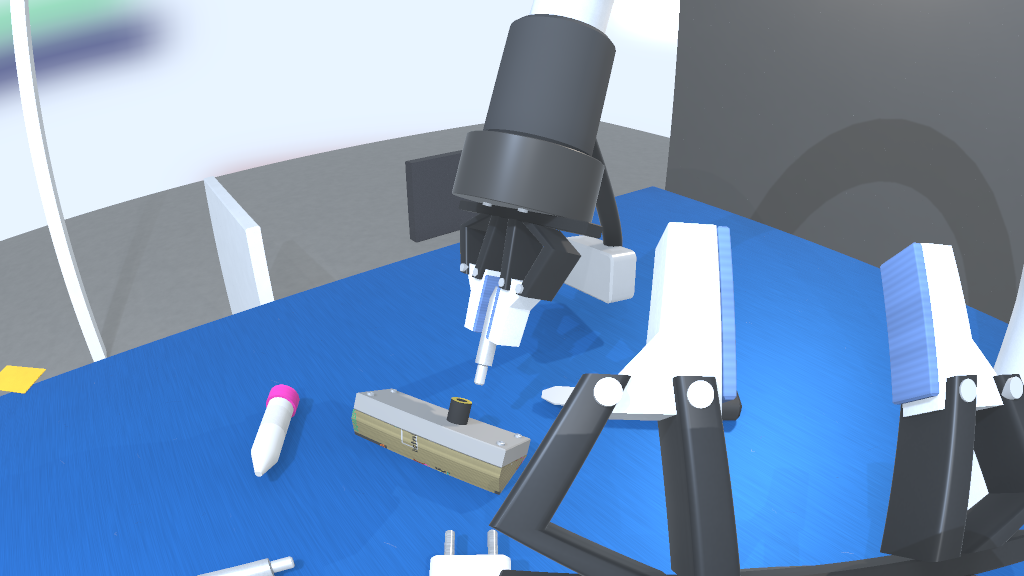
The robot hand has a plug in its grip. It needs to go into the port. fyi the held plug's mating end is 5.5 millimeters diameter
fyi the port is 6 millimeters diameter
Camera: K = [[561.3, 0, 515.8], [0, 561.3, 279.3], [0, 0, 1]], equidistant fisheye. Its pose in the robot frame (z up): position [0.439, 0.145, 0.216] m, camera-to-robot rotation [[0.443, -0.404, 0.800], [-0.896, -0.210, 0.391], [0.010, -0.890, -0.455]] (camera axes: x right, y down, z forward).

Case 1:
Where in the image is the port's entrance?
(461, 400)
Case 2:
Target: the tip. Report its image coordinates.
(478, 384)
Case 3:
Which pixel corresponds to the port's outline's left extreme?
(456, 399)
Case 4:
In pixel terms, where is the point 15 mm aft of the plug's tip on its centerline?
(484, 356)
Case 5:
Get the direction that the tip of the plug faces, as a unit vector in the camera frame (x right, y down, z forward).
[-0.22, 0.97, -0.13]
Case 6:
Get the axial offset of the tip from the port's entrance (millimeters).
10
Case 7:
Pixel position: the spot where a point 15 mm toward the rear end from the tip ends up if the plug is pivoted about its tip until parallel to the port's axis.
(485, 357)
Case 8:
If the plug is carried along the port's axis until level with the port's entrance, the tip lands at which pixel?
(474, 402)
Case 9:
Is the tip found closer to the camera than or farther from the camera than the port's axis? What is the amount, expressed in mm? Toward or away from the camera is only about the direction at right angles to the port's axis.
Unclear from this view: probably between 3 mm closer and 7 mm farther. A closer look or another angle would help.
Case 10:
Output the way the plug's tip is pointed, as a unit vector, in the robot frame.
[-0.59, -0.06, -0.80]
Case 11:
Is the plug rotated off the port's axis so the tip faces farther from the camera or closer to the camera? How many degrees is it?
7 deg closer
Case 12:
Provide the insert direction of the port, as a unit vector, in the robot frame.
[-0.50, 0.00, -0.87]
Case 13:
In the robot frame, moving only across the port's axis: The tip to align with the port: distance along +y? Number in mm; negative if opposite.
5
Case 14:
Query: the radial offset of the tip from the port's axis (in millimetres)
7
